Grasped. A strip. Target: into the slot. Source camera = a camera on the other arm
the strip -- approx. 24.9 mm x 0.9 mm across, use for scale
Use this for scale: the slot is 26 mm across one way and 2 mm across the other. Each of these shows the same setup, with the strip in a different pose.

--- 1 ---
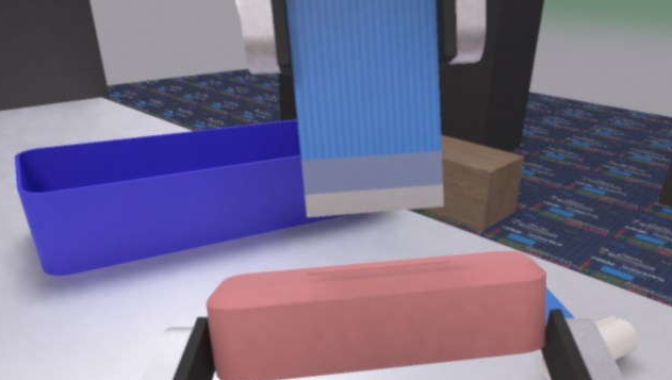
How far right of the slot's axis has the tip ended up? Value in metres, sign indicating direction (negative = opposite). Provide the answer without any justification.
0.0000
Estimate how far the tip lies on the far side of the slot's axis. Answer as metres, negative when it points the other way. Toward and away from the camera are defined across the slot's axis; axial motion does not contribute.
0.0000
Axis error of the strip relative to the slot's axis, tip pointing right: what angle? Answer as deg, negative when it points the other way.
0
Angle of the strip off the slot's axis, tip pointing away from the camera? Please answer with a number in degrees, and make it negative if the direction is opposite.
0
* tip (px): [376, 211]
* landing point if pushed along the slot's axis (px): [379, 266]

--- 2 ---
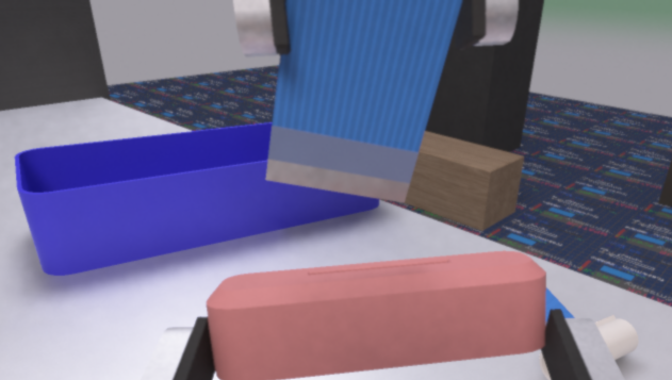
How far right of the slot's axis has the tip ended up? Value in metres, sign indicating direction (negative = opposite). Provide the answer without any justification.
-0.0068
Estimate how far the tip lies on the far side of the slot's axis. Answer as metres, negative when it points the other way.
-0.0004
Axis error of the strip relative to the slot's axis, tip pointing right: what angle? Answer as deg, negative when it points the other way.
-15
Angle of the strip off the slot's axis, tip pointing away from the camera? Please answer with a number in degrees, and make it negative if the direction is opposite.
23
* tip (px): [336, 190]
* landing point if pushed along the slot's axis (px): [343, 270]

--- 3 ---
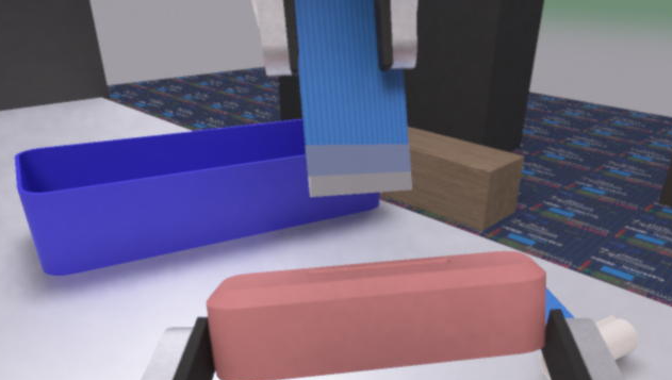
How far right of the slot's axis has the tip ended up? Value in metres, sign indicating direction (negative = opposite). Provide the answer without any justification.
-0.0020
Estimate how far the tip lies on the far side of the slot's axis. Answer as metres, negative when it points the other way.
0.0159
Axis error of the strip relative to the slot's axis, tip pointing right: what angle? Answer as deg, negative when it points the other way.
1
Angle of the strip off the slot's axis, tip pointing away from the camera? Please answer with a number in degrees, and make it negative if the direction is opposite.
-7
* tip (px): [364, 193]
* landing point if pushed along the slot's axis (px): [368, 249]

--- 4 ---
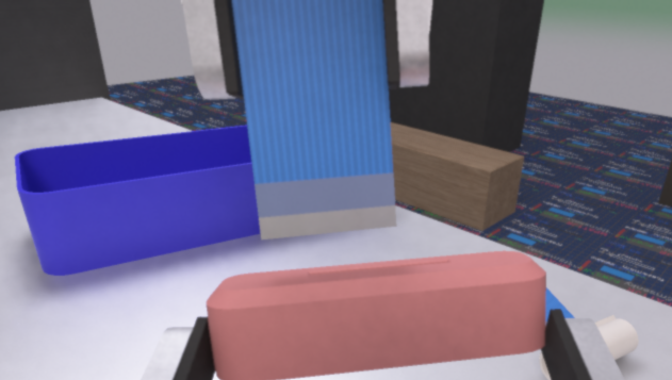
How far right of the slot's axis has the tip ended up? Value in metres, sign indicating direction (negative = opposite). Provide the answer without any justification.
-0.0086
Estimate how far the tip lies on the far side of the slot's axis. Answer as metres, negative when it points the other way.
0.0013
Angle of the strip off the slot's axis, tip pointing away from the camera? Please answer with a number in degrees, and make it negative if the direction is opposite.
1
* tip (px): [330, 232]
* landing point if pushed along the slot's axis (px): [333, 268]

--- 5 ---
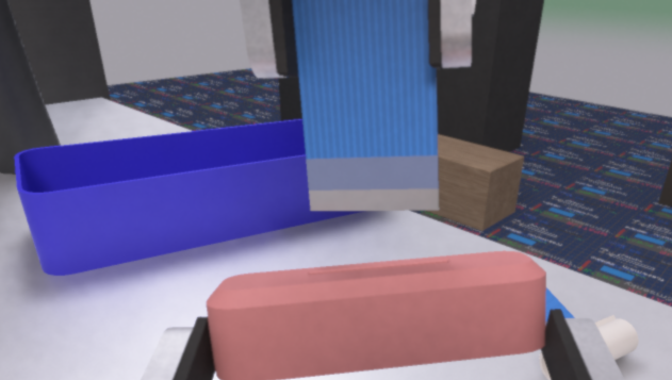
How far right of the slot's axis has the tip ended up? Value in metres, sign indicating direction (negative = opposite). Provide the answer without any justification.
-0.0005
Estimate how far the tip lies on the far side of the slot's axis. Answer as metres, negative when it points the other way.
0.0046
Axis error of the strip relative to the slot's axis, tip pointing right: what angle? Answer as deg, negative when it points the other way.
-1
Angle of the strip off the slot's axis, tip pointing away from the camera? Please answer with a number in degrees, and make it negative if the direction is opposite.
4
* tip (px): [373, 210]
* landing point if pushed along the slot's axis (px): [376, 261]
